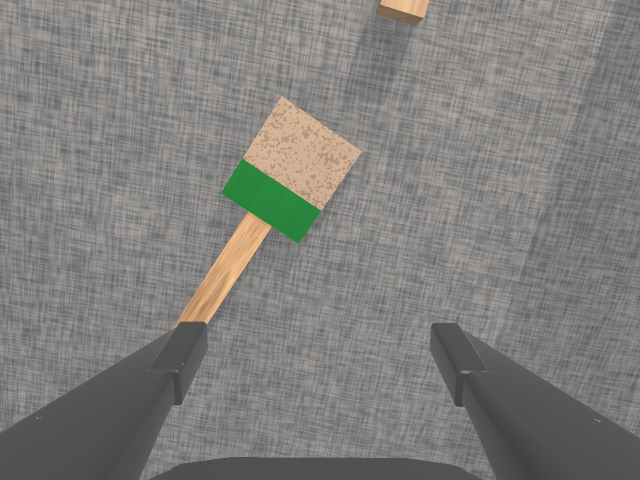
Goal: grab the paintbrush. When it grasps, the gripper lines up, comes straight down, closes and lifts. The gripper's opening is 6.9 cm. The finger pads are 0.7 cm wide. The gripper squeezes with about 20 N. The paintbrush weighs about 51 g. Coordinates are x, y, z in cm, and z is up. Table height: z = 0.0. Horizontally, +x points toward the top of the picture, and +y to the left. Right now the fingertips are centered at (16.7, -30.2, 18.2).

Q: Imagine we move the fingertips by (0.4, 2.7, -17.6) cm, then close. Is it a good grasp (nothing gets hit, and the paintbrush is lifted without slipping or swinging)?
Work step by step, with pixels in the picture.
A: Open fingertips: (225, 214) and (331, 215)
Their height above the table: 0.6 cm
Way in: clear.
The fingers overlap it by 0.7 cm from their tips.
Width at the pads: 5.1 cm
Once gripped, the pads press on it about 30° from head-on.
Weight: about 51 g
Center of mass: (264, 211), 0.7 cm horizontally from the middle of where it's gripped
The pads can hold that.
Answer: Yes

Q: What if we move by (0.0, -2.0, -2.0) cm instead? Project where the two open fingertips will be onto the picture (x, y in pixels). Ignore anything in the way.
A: (276, 311) and (473, 312)

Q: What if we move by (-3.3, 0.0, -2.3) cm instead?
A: (226, 391) and (411, 392)
